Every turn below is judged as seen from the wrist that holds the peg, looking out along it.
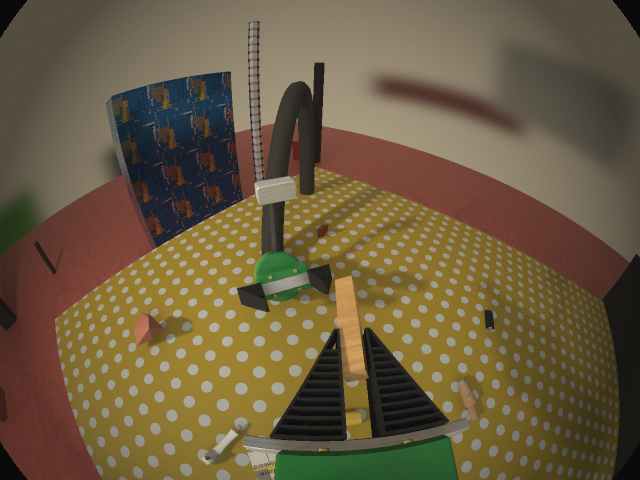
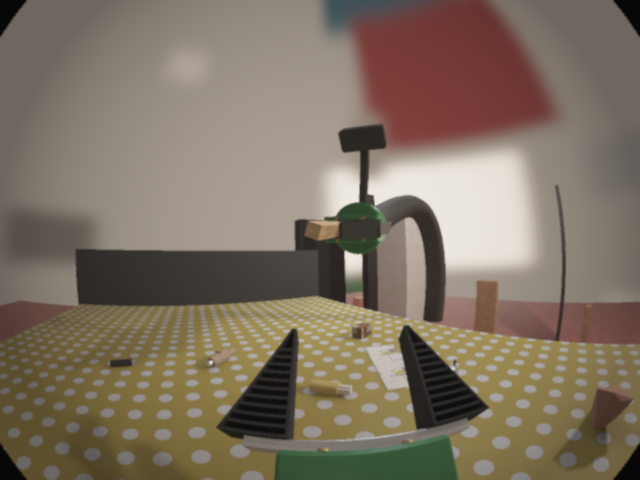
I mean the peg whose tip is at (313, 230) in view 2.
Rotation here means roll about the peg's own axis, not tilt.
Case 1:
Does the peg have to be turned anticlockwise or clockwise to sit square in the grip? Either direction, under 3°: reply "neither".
Clockwise
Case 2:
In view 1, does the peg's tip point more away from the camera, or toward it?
Away
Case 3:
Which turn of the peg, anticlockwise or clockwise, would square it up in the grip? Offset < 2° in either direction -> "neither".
Clockwise
